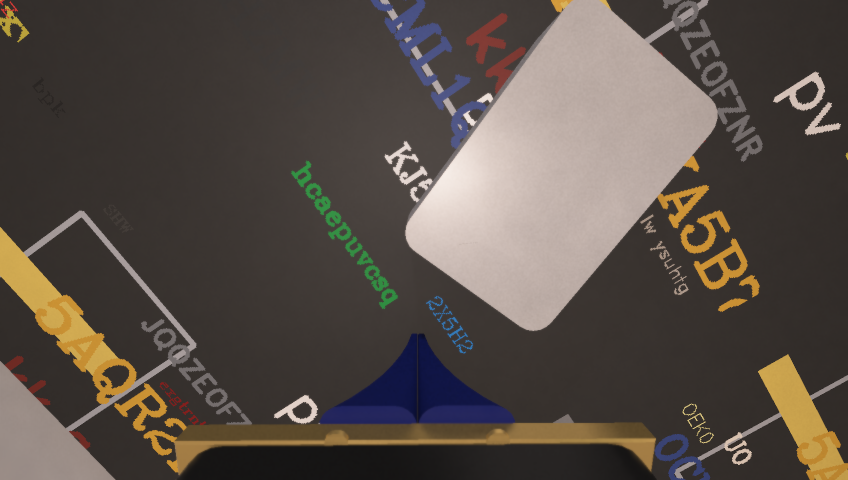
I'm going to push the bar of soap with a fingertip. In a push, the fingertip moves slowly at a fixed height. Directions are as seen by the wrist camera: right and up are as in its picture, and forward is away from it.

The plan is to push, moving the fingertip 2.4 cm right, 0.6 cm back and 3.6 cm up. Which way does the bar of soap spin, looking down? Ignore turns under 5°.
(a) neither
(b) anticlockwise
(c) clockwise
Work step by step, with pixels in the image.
The push goes from (417, 340) to (480, 251).
In the image, it goes mostly up.
The center of mass is at (543, 176). Projected to the push's height, it's at (535, 176).
The push's line passes through the center of mass.
Pushing up, through the center of mass, slides it with almost no turn.
Answer: a

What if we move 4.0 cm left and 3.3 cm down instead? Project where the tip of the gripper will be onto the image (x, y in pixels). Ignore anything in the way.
(318, 421)
